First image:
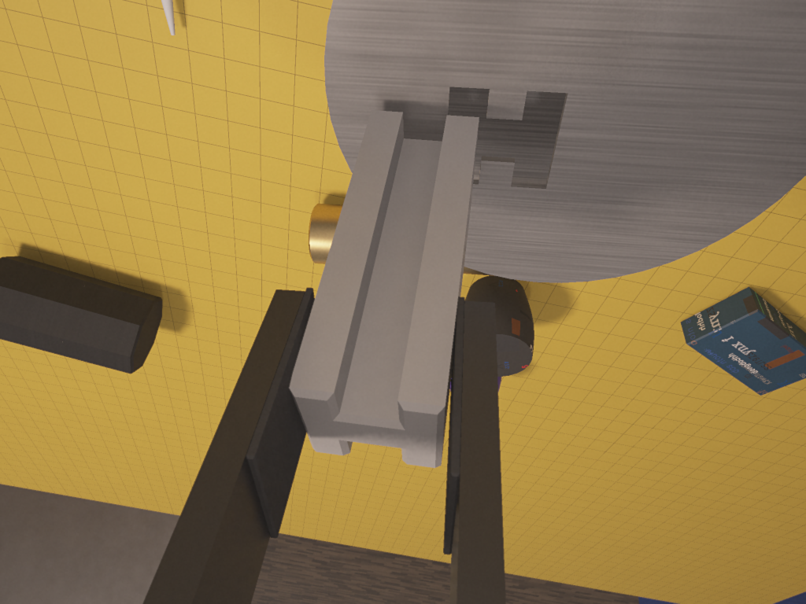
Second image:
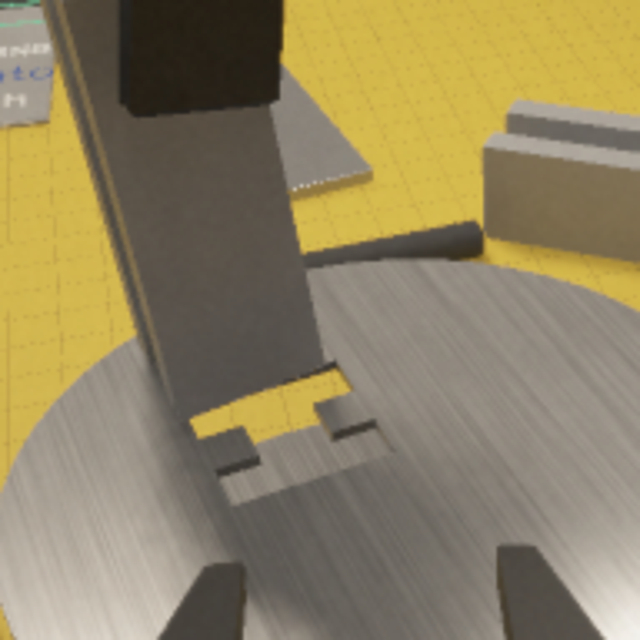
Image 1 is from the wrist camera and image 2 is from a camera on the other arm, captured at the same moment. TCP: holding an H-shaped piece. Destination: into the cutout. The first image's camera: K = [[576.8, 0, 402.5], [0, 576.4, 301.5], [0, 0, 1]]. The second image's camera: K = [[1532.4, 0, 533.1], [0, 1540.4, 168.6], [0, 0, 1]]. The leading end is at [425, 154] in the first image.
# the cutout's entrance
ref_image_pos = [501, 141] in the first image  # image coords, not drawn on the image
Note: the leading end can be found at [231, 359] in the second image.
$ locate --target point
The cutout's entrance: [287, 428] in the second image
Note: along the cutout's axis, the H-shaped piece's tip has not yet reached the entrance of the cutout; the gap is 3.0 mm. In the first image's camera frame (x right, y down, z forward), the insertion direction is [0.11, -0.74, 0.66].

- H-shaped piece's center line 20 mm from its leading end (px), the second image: [209, 270]
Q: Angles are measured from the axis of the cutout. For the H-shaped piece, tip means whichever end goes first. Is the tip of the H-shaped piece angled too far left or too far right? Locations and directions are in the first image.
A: Too far right
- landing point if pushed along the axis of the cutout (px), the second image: [233, 372]
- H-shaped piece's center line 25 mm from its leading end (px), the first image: [412, 219]
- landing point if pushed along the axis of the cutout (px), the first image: [426, 147]
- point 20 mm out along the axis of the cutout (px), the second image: [277, 336]
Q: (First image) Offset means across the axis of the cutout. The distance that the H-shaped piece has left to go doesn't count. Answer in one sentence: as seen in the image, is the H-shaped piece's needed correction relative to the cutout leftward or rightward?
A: Its needed correction is rightward.
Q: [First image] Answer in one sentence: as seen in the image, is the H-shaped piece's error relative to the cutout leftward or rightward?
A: Its error is leftward.
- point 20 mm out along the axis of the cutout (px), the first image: [501, 186]
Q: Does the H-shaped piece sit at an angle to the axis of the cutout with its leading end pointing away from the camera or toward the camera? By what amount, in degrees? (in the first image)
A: toward, 5°
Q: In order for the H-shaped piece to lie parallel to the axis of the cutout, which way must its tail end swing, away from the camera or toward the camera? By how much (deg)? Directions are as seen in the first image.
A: toward, 5°
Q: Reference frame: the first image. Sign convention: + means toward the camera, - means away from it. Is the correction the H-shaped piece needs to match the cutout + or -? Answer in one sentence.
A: The correction is +.
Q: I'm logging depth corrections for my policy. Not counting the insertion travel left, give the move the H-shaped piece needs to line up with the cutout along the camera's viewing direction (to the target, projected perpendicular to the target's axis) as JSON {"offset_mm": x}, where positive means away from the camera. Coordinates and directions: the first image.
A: {"offset_mm": -3.3}
